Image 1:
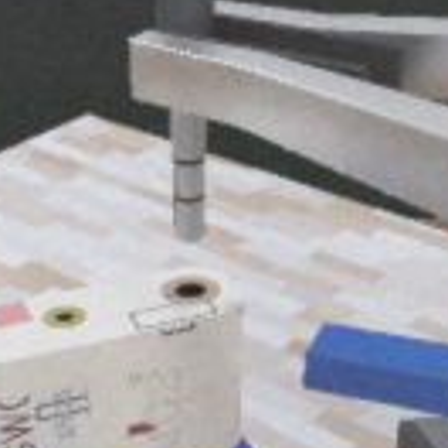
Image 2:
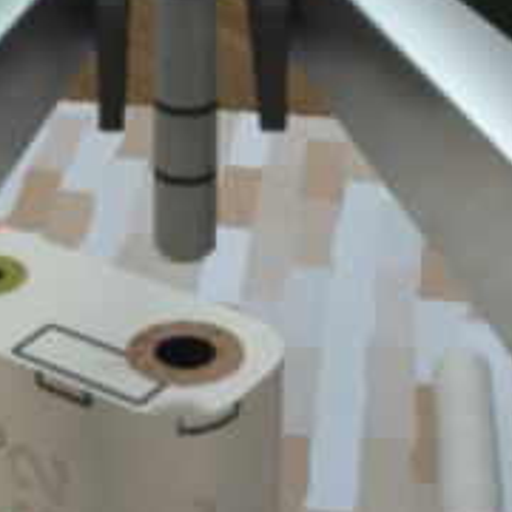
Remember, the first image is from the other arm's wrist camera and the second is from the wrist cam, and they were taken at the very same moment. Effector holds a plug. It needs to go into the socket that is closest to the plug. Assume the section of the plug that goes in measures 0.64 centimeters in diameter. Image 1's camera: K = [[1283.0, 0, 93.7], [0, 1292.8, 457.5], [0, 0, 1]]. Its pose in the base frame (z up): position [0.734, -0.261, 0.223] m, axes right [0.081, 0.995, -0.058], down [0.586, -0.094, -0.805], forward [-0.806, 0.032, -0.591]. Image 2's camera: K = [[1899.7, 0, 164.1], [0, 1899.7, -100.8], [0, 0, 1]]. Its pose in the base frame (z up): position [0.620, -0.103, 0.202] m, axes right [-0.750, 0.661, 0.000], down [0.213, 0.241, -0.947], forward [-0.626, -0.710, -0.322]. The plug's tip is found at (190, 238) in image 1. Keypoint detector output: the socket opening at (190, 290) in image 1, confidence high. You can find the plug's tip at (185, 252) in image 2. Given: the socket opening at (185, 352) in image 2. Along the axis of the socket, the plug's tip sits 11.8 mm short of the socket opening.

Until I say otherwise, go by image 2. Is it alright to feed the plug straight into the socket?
Yes. It's lined up and straight, so slide it straight in.
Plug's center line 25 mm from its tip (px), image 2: (186, 23)
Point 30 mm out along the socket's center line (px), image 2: (186, 87)
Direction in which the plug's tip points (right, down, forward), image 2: [0.00, 0.95, 0.32]
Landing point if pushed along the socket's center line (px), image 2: (184, 353)
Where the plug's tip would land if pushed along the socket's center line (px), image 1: (191, 290)
